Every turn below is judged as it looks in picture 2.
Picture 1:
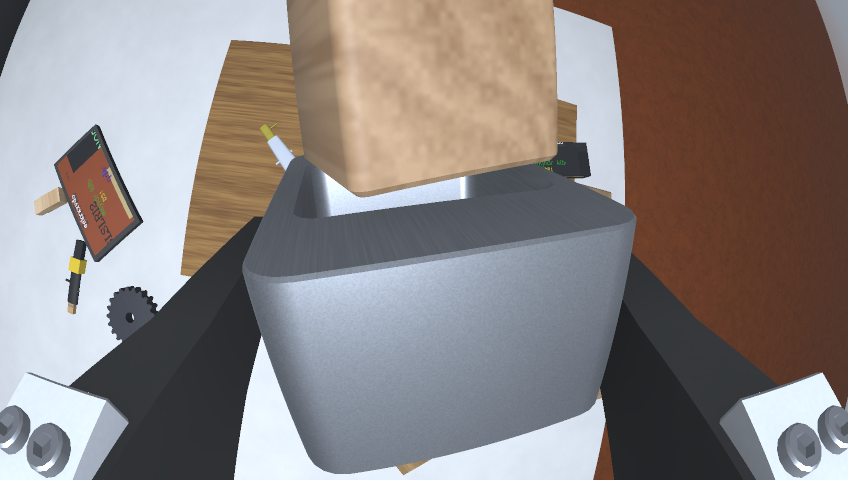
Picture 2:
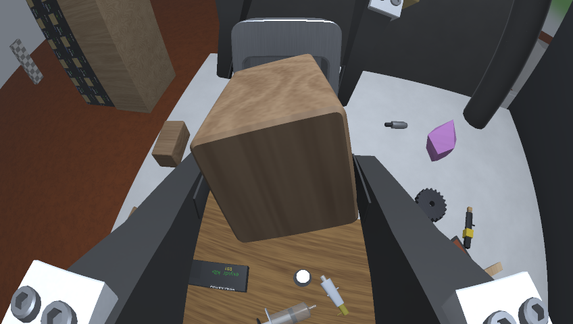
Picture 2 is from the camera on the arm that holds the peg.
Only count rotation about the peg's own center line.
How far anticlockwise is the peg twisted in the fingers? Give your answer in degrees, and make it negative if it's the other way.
16
